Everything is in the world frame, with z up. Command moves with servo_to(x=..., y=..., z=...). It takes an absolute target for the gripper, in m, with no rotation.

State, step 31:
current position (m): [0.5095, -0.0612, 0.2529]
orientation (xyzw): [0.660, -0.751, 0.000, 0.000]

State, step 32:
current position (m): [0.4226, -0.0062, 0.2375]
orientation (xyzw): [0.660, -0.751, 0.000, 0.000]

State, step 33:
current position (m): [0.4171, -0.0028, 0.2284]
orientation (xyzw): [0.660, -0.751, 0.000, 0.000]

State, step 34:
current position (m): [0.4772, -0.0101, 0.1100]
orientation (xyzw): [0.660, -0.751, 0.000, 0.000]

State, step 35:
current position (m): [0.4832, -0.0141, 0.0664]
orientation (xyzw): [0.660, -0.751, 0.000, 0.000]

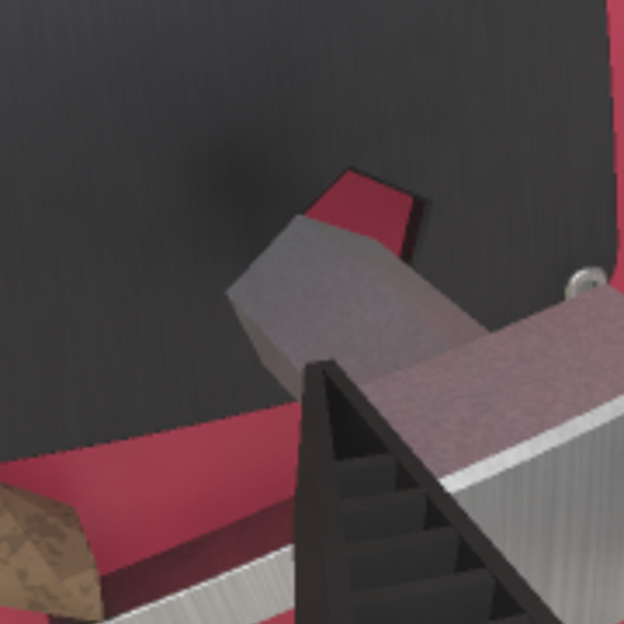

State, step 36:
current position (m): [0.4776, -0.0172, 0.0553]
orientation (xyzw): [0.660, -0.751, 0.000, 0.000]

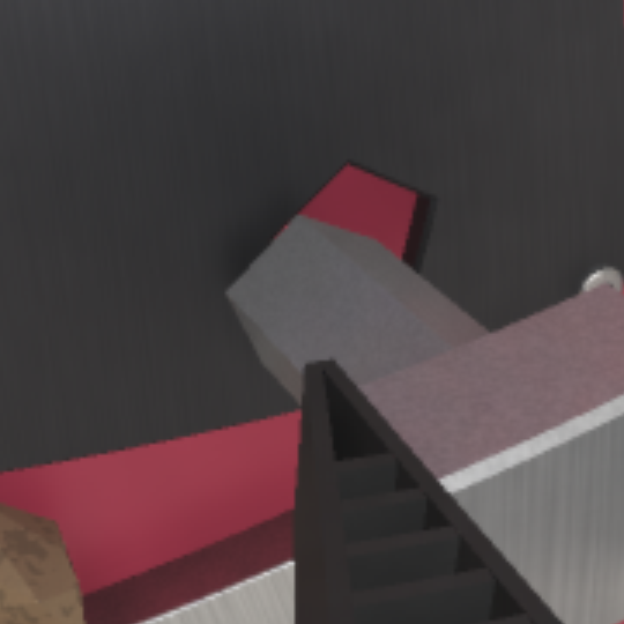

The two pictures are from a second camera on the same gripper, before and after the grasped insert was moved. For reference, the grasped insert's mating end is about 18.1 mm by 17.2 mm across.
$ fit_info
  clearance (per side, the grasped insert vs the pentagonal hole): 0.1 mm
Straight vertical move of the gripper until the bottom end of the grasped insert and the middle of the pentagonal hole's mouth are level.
servo_to(x=0.4776, y=-0.0172, z=0.0538)
